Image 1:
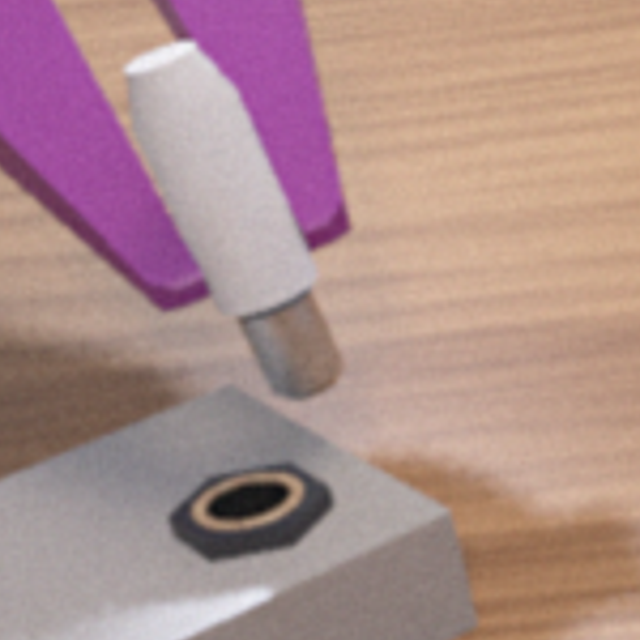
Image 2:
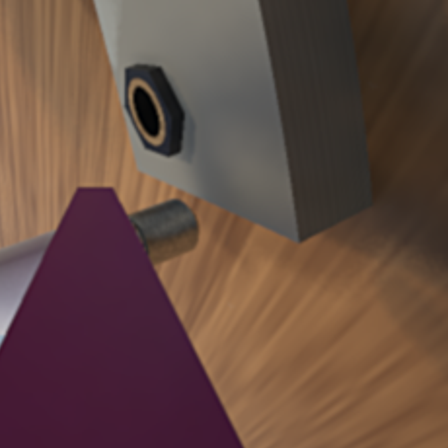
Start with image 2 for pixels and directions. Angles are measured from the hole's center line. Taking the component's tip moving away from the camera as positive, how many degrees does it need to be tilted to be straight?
-10°

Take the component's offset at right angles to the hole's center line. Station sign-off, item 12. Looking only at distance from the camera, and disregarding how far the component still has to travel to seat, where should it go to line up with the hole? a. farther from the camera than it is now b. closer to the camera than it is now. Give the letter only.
a

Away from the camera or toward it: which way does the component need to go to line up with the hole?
away

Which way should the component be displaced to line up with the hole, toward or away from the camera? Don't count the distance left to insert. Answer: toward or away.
away

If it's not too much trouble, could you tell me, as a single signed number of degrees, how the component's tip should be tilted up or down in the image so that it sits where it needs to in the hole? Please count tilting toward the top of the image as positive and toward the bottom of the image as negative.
+3°

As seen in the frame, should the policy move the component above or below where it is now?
Above
